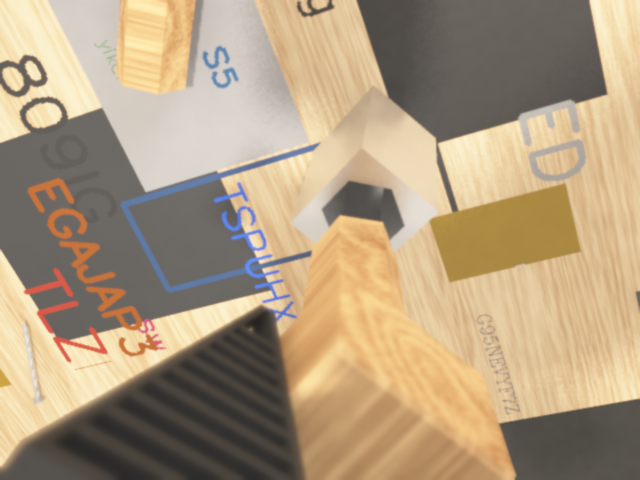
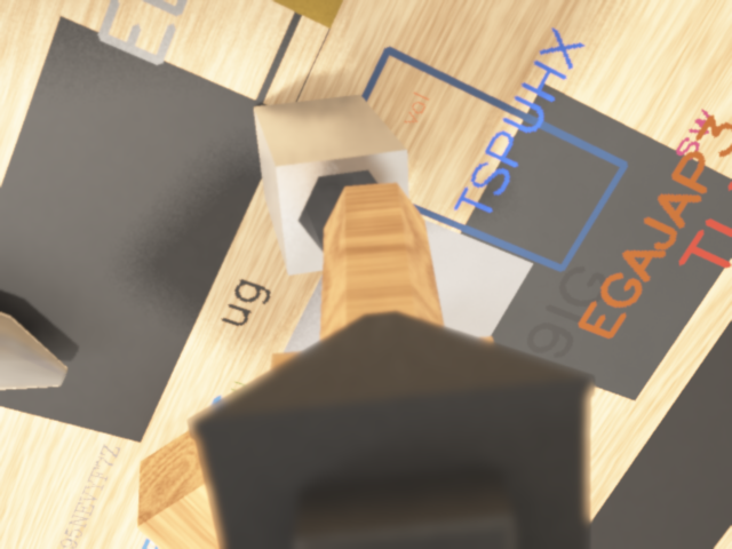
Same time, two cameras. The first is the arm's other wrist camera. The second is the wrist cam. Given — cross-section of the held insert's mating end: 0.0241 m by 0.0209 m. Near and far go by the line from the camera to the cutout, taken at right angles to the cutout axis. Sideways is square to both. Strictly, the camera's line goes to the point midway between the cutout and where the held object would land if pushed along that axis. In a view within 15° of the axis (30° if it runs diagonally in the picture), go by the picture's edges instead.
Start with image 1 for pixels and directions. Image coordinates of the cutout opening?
[363, 217]
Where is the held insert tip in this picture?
[355, 253]
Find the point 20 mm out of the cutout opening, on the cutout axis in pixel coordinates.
[358, 251]
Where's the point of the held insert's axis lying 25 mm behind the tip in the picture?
[354, 287]
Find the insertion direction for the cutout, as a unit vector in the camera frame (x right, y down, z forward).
[0.12, -0.49, 0.86]
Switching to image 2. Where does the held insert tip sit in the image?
[374, 224]
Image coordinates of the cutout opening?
[346, 213]
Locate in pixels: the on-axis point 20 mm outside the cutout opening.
[363, 245]
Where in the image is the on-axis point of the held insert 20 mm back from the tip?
[377, 266]
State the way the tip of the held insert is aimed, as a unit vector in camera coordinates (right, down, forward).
[-0.02, -0.51, 0.86]
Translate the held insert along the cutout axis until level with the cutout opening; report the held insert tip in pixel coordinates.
[362, 204]
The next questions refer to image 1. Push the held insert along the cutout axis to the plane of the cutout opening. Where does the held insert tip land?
[358, 230]
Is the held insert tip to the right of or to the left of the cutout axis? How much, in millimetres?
Left, 1 mm
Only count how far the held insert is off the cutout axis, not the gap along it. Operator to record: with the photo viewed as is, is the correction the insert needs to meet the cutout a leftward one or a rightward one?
Rightward
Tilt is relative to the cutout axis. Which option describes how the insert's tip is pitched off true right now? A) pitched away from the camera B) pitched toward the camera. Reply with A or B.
A
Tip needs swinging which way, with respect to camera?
Toward the camera.
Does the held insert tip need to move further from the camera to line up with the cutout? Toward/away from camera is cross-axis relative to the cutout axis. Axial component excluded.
No
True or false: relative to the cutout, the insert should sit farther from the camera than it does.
False
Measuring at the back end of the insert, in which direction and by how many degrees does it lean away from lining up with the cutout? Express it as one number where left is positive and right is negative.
-3°
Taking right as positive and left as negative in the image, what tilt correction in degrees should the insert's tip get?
3°
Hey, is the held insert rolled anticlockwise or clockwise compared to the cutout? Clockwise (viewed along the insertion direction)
Anticlockwise
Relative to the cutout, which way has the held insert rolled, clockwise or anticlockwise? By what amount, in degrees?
Anticlockwise, 2 degrees
